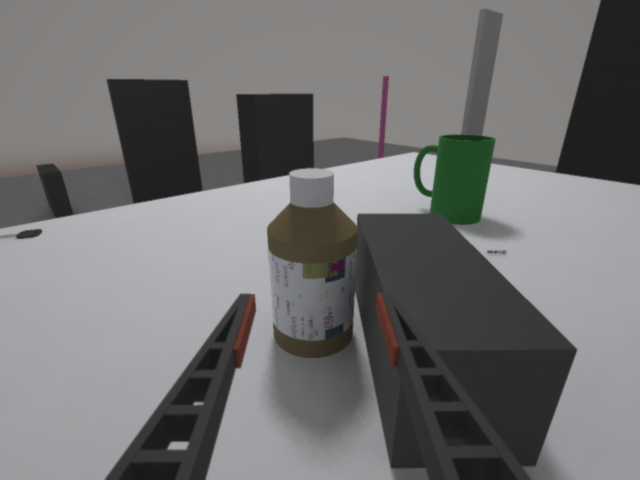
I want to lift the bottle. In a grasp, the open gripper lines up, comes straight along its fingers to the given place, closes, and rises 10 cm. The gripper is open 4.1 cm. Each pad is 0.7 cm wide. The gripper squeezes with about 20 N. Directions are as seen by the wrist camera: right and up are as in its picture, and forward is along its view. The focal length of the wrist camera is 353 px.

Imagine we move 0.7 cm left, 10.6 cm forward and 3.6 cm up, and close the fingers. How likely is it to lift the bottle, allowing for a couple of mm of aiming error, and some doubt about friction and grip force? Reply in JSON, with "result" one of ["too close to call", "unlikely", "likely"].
{"result": "unlikely"}

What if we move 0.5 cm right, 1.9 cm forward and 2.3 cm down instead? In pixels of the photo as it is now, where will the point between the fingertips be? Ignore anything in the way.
(328, 350)

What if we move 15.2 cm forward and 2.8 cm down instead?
(318, 303)

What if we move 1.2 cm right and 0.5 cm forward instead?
(351, 298)

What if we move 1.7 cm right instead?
(366, 301)

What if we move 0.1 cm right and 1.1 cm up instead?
(319, 270)

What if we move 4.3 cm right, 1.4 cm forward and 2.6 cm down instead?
(428, 364)

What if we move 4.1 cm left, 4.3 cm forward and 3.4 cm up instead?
(227, 212)

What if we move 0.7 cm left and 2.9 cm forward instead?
(300, 289)
